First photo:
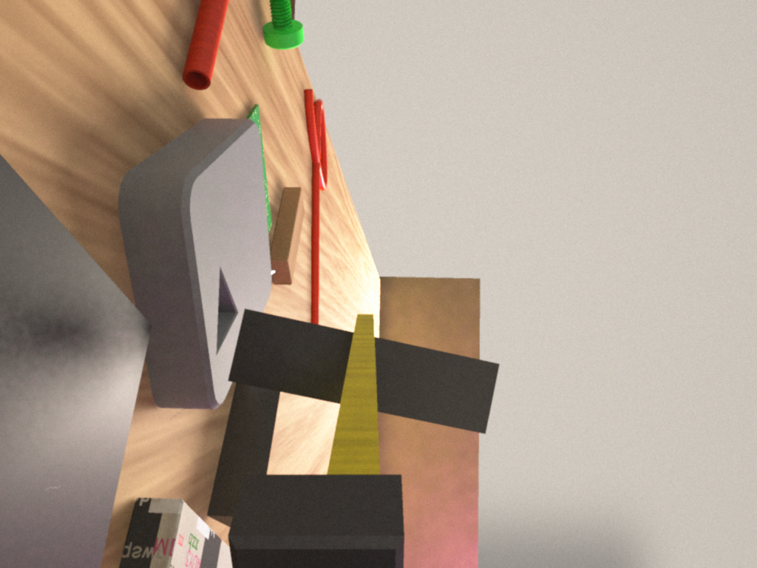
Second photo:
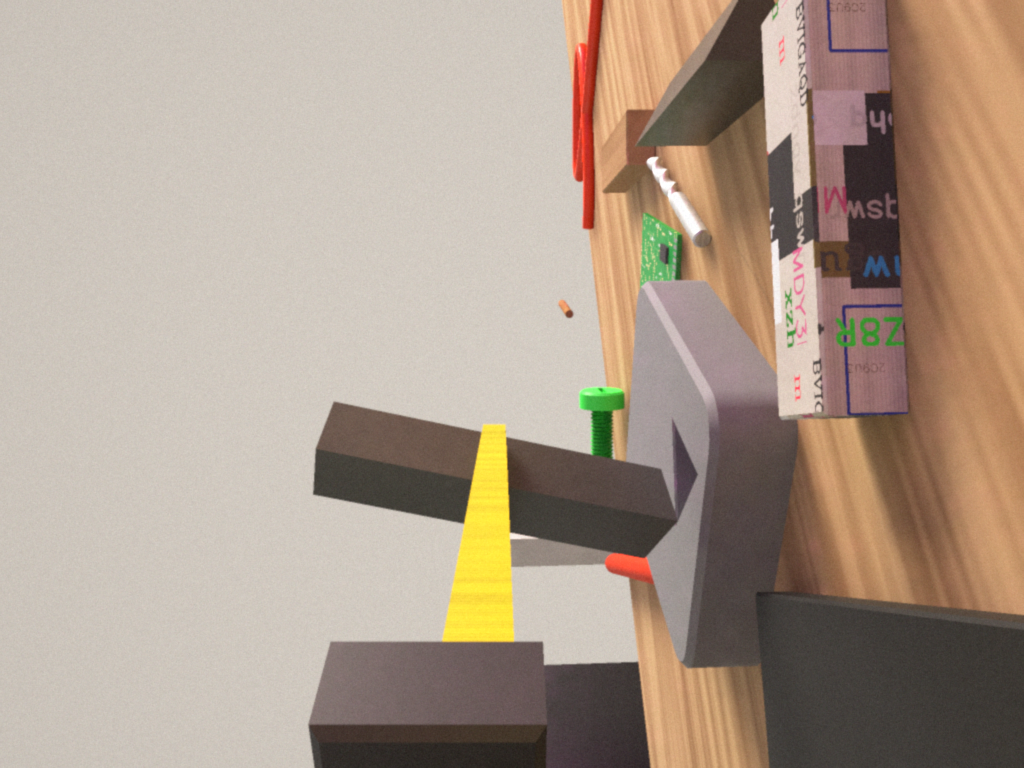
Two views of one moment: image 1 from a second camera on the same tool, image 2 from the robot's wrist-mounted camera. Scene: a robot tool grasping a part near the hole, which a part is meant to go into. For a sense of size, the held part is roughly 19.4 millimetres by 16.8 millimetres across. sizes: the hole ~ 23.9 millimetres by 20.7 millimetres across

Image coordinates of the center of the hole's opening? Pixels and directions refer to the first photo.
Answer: [225, 311]
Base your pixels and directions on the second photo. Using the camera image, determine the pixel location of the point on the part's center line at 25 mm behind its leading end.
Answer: [543, 492]
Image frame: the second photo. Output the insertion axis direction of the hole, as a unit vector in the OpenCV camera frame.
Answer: [1.00, -0.02, 0.04]
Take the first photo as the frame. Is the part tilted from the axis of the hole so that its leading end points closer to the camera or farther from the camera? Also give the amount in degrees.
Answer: 9° closer
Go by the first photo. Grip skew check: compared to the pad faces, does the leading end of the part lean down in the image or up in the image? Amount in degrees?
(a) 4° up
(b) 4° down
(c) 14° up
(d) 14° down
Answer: c
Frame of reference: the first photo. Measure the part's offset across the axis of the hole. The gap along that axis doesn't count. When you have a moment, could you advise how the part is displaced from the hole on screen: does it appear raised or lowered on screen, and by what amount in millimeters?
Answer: Lowered, 9.1 mm
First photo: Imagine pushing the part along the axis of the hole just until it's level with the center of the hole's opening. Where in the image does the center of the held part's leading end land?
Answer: [208, 343]
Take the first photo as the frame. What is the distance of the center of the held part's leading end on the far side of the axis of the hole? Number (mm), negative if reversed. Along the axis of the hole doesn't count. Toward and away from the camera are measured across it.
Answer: -14.8
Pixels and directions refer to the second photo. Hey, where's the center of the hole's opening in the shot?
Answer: [681, 472]
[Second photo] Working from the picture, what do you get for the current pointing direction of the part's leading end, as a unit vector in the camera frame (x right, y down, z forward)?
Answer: [0.97, 0.21, 0.11]
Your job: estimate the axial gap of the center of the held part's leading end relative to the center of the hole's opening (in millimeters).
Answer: 8.2
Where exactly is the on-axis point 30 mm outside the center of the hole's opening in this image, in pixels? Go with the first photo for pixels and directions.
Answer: [326, 313]
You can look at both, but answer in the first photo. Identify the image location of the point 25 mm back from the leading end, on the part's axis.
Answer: [328, 362]
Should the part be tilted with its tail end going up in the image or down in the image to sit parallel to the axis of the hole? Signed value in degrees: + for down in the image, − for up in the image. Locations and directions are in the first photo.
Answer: -11
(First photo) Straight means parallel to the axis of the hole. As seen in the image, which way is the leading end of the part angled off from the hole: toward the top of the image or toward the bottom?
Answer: top
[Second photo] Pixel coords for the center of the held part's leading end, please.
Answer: [660, 515]
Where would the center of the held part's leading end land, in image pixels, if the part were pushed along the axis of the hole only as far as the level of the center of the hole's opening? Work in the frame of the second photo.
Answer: [700, 514]
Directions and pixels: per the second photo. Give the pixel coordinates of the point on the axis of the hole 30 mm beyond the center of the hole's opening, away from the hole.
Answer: [548, 475]
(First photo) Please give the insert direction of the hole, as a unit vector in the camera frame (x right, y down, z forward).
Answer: [-1.00, -0.02, 0.04]
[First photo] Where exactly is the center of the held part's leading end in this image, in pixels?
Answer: [238, 343]
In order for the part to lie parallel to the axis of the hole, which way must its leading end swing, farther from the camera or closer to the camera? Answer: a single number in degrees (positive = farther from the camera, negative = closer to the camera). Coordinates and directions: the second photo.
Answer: -6
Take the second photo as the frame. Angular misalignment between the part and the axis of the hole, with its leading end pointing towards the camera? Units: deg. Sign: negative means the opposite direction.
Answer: -6
